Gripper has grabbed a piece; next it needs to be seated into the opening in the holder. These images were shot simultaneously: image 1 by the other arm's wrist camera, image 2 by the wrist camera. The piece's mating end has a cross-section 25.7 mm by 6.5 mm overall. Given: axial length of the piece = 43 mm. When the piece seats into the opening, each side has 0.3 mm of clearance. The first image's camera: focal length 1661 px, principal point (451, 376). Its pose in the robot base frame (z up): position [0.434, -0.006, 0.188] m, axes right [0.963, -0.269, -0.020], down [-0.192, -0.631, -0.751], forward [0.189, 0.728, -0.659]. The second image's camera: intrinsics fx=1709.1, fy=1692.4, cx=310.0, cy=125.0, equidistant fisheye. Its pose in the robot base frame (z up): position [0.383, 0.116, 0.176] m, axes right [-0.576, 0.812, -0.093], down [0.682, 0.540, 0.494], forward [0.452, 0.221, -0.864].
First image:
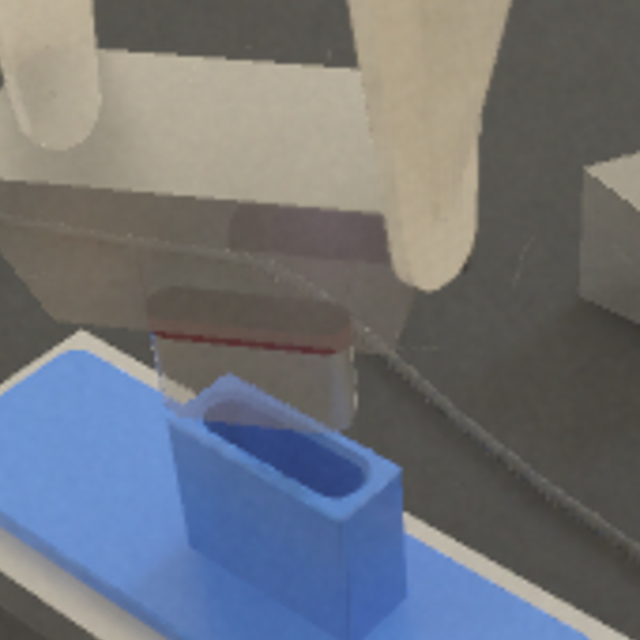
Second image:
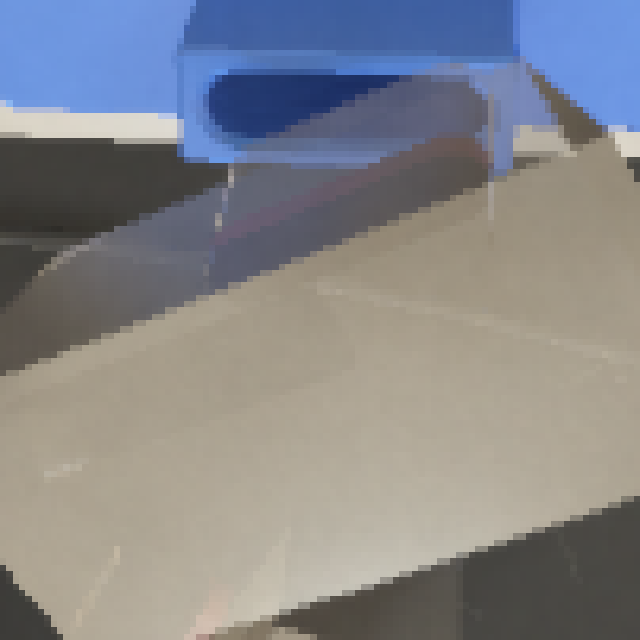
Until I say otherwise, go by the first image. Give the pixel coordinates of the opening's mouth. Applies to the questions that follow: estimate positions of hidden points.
(281, 442)
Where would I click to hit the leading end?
(260, 409)
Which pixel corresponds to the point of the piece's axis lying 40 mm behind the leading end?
(226, 148)
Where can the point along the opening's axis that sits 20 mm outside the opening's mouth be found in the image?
(266, 324)
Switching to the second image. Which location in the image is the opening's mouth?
(345, 112)
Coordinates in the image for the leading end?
(360, 131)
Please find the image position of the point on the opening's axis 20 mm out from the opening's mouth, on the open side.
(327, 229)
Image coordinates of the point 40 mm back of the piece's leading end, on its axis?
(320, 414)
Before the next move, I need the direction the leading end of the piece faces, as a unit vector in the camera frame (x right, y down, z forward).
[0.09, -0.49, 0.86]
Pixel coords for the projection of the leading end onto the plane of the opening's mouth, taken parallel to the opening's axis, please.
(364, 100)
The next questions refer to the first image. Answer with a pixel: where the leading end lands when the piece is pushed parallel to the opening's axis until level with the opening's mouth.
(264, 442)
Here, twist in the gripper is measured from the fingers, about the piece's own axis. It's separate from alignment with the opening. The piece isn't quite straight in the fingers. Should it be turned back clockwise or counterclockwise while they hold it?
It should be turned back clockwise, 28 degrees.
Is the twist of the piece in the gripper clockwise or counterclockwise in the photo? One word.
counterclockwise
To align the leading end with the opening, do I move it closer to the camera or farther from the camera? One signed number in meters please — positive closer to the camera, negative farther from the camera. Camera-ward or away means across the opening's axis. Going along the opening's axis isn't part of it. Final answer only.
+0.0004
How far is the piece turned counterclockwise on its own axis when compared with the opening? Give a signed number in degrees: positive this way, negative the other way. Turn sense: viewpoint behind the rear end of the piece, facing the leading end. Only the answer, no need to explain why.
+28
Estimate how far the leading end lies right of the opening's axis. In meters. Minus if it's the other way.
-0.0021
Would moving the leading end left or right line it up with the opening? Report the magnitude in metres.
Right, 0.0021 m
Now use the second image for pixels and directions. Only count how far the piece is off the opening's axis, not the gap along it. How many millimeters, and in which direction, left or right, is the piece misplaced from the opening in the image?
1.5 mm, right
